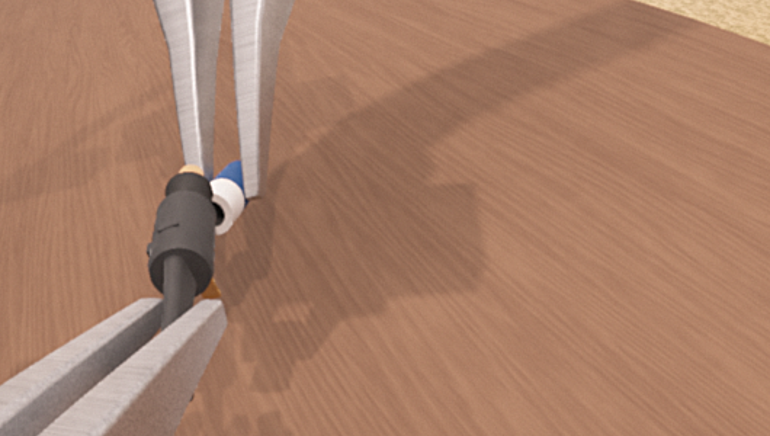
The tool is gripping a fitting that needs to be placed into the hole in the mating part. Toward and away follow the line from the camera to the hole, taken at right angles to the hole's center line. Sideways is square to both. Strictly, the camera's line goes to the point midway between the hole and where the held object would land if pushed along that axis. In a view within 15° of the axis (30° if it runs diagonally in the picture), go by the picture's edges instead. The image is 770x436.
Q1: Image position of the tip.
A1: (191, 175)
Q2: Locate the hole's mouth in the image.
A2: (212, 214)
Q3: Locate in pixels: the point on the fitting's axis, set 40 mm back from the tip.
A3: (179, 282)
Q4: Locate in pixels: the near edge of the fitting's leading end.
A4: (199, 166)
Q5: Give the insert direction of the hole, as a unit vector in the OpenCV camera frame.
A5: [-0.08, -0.47, 0.88]
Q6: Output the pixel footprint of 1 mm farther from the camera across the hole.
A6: 3.3
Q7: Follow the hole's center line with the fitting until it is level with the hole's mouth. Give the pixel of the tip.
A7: (200, 167)
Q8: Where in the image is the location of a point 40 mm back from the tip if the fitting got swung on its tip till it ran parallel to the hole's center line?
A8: (113, 254)
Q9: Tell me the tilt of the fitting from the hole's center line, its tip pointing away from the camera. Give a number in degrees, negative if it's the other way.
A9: 7
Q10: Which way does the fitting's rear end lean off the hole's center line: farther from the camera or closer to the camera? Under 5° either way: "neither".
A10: Closer
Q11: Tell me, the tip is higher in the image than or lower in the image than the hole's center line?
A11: Higher
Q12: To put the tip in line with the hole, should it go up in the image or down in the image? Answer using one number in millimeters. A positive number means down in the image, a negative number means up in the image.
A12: 10
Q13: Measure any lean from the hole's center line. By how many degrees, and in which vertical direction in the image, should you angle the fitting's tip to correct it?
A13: 19° down
